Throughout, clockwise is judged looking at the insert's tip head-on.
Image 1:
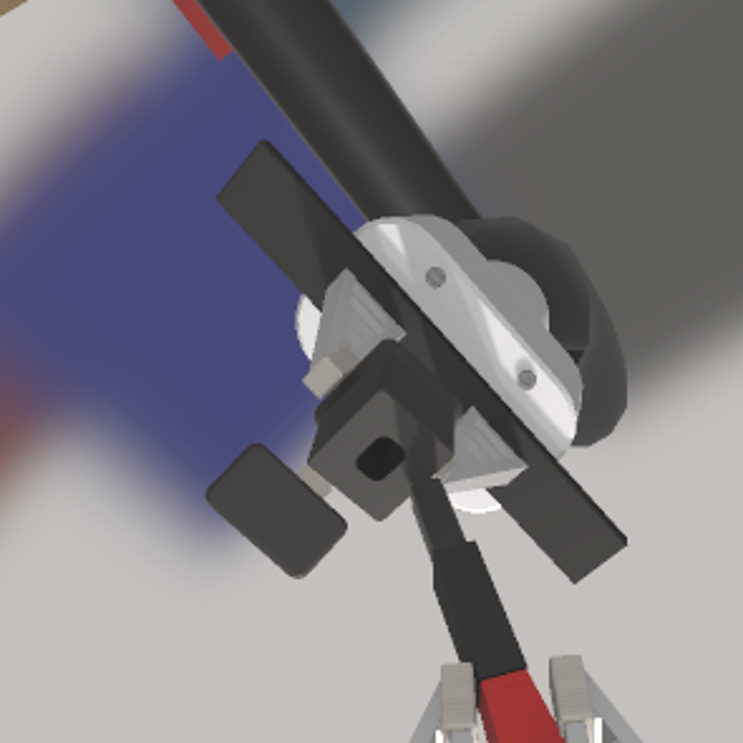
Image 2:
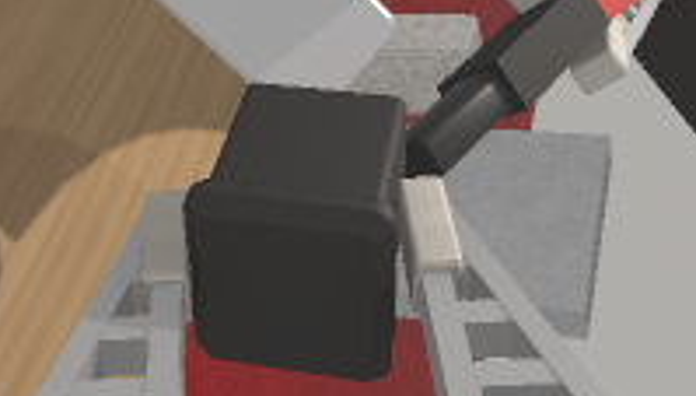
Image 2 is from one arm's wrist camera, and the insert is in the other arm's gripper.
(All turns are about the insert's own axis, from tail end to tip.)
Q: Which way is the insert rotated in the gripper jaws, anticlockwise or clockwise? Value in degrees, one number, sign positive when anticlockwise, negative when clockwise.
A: +4.2
